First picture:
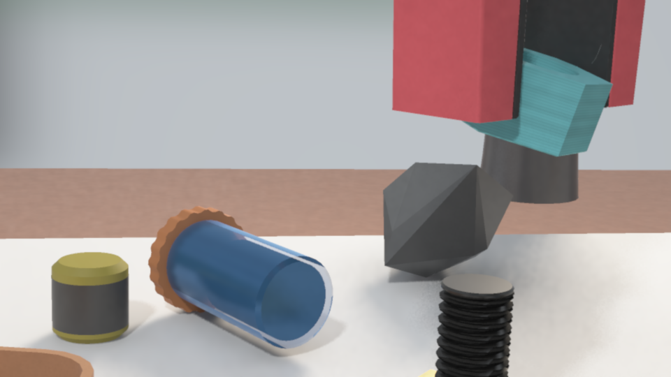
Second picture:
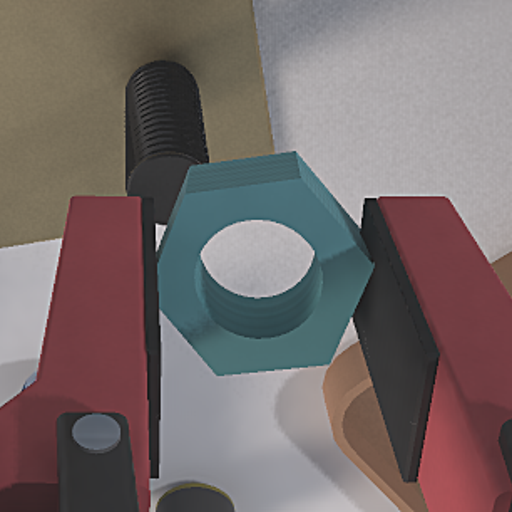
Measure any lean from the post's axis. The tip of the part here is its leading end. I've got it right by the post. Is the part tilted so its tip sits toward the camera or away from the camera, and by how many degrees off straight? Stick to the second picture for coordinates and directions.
Tip away from the camera, 15°
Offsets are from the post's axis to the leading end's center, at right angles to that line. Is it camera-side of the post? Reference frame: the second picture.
Yes.
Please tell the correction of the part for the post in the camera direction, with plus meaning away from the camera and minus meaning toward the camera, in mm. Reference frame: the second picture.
+11 mm
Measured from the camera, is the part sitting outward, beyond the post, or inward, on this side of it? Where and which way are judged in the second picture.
Inward
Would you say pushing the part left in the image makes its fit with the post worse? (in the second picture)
No
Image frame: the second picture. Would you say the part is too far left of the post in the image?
No
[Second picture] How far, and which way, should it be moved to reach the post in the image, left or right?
13 mm left
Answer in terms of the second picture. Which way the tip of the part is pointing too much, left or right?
It points too much to the right.
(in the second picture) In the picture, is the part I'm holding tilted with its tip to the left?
No
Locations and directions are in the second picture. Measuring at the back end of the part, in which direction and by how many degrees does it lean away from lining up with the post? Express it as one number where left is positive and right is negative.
+4°
